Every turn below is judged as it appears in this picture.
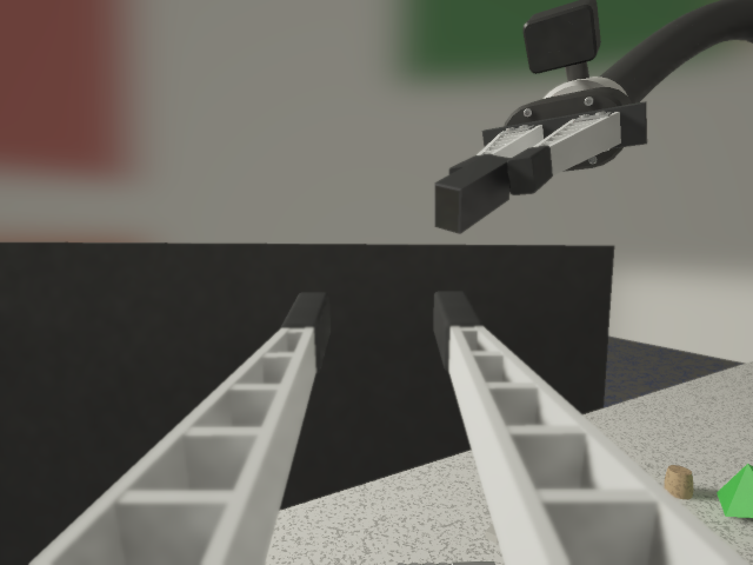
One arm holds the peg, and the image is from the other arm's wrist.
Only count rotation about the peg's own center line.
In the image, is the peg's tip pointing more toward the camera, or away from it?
Toward
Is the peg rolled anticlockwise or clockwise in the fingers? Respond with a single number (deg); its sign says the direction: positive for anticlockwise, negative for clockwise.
-13.9
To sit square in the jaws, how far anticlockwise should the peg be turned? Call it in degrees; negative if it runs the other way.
+13.9
